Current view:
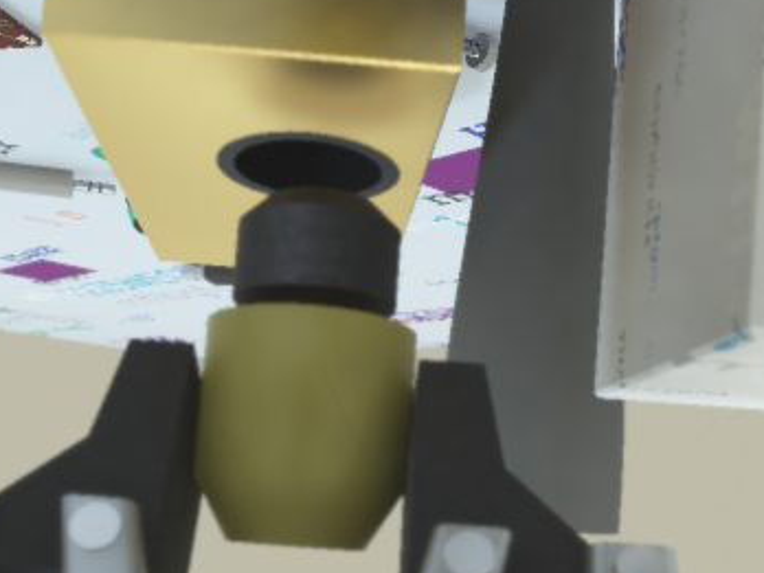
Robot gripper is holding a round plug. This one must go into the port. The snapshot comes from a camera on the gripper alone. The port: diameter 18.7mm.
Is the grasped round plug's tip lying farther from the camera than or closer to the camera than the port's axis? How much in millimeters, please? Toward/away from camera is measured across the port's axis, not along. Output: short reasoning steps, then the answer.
Tip at (321, 207), port at (308, 169)
Gap along the axis ≈ 8.8 mm
Pushed straight in, it lands at (327, 132)
Its miss has a component of 39.0 px closer to the camera
Scale that way ≈ 3.28 px/mm
Offset = 39.0 / 3.28 = 11.9 mm
Answer: Closer, 11.9 mm
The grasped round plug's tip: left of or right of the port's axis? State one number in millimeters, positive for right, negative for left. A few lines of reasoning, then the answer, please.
Tip at (321, 207), port at (308, 169)
Gap along the axis ≈ 8.8 mm
Pushed straight in, it lands at (327, 132)
Its miss has a component of 16.5 px right
Scale that way ≈ 8.41 px/mm
Offset = 16.5 / 8.41 = 2.0 mm
Answer: 2.0
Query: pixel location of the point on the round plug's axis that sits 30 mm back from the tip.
(300, 474)
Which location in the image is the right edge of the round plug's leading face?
(378, 212)
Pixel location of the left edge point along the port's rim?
(233, 163)
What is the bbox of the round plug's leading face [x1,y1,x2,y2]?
[265, 187, 378, 226]
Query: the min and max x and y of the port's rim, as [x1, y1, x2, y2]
[233, 139, 382, 196]
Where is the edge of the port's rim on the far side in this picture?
(306, 195)
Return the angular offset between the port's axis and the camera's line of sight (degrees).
69 deg
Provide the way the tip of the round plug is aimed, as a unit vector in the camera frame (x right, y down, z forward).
[0.08, -0.99, 0.11]
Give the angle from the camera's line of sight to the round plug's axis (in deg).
71 deg
